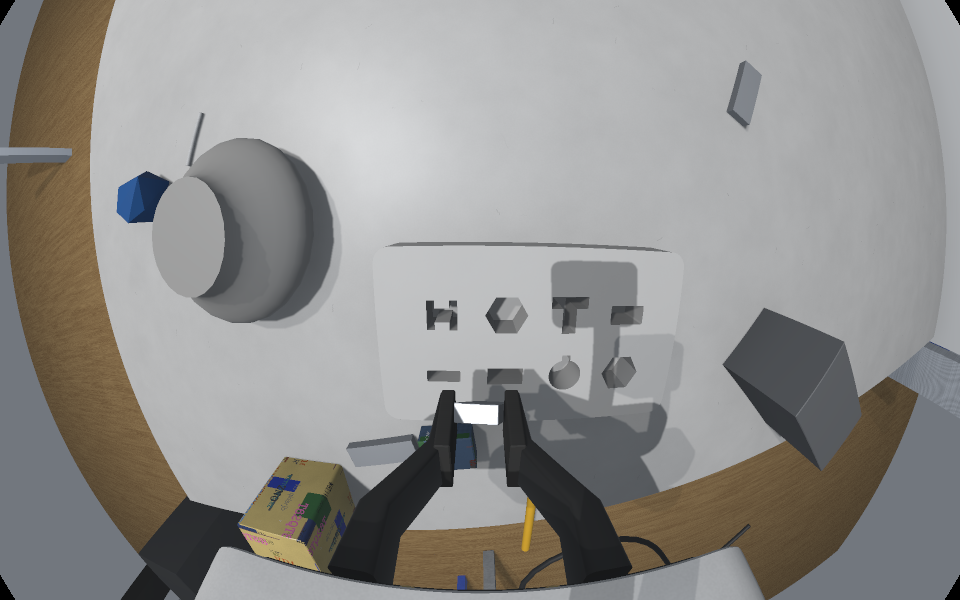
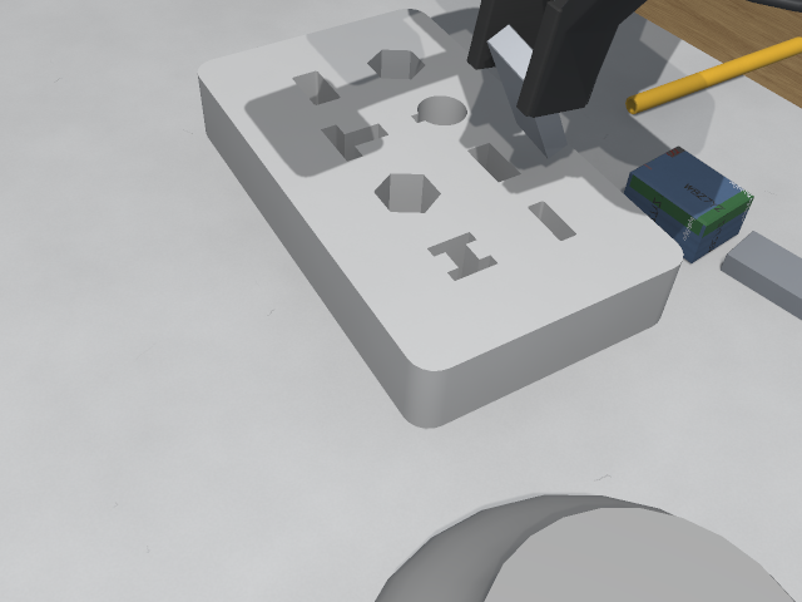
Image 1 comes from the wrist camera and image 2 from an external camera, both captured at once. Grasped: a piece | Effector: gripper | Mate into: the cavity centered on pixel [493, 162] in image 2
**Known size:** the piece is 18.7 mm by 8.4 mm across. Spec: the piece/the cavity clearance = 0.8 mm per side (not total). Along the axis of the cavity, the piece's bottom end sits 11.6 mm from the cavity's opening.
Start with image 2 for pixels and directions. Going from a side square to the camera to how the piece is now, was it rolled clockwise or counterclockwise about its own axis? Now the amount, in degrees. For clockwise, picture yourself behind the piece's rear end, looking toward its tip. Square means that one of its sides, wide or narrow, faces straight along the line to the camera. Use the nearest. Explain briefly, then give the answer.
Across its tip, its midline runs from (532, 141) to (551, 127)
Square to the camera, that would run from (530, 138) to (553, 130)
So it's rolled about 21° counterclockwise
So: counterclockwise, 21°

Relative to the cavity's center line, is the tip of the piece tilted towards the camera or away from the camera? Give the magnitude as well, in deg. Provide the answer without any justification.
away, 28°

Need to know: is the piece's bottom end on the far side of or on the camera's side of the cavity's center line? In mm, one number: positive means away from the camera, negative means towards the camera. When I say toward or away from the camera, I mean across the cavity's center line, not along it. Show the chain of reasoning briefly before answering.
Image 2: tip at (542, 134), cavity at (493, 162)
Image 1: tip at (494, 408), cavity at (504, 376)
Let g be the gap along the axis, d the offset away from image 2's camera, and s the offset to the right in image 2
s ≈ 15.3 mm
In image 2 it looks 11.9 mm out along the axis: 0.78 g + 0.62 d - 0.02 s = 11.9
In image 1 it looks -8.9 mm across the axis (right is positive): 0.62 d - 0.78 s = -8.9
Solving: g = 11.8 mm, d = 4.9 mm
So: 4.9

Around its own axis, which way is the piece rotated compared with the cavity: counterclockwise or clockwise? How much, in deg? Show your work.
Across its tip, its midline runs from (532, 141) to (551, 127)
Matched to the cavity, that would run from (532, 141) to (551, 127)
So it's rolled about 0°
So: 0°

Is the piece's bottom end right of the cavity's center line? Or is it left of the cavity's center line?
right

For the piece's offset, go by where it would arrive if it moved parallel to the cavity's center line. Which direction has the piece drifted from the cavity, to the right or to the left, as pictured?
It has drifted to the right.

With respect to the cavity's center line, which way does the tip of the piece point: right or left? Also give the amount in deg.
right, 14°

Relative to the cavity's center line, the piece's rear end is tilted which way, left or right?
left
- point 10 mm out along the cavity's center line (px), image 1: (506, 384)
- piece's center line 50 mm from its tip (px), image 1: (477, 413)
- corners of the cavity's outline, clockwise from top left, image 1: (487, 368), (522, 368), (522, 383), (487, 384)
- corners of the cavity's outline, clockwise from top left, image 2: (466, 150), (489, 142), (521, 174), (498, 182)
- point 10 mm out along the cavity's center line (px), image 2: (497, 139)
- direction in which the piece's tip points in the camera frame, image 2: [0.29, 0.29, 0.91]
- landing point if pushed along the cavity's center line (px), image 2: (537, 160)
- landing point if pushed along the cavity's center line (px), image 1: (493, 398)
